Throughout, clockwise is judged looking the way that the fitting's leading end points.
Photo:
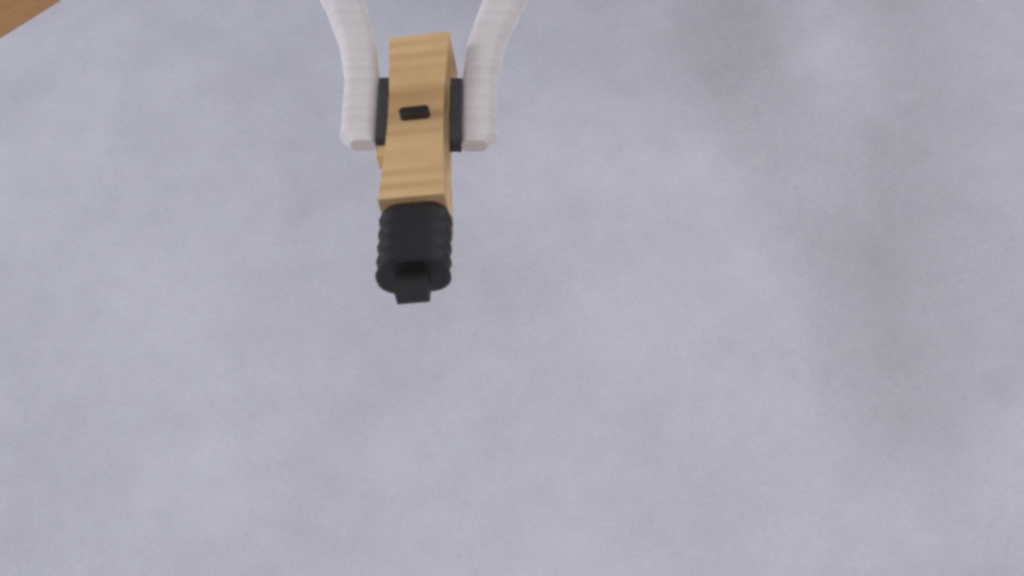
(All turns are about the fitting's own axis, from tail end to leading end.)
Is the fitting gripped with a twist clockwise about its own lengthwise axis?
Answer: Yes
